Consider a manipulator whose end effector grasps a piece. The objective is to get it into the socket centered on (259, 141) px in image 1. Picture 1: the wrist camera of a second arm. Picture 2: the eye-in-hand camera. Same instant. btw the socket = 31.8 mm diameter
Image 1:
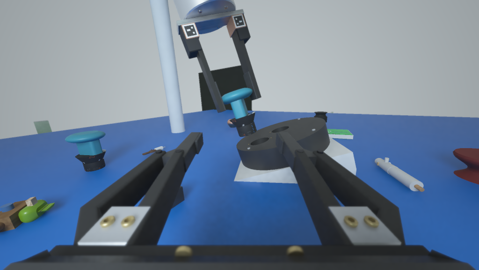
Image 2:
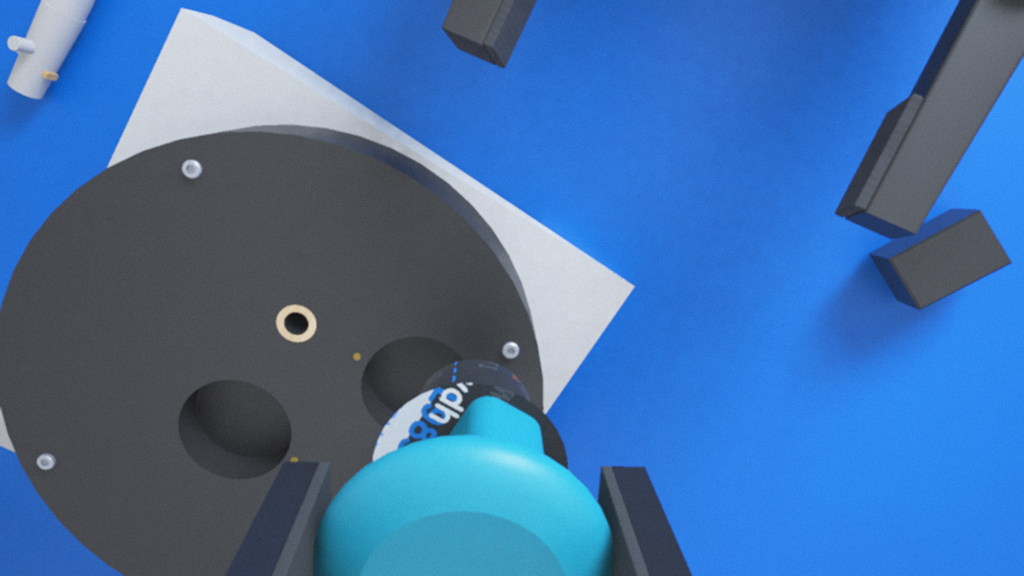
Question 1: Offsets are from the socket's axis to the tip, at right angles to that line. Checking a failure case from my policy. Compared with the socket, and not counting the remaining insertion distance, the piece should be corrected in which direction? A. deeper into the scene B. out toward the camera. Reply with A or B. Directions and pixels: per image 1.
A
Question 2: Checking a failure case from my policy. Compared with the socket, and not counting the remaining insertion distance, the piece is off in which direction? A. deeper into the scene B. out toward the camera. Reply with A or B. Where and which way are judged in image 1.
B
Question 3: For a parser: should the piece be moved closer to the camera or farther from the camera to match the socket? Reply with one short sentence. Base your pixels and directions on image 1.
It should be moved farther from the camera.
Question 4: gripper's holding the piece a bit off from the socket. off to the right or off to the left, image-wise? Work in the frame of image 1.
to the left
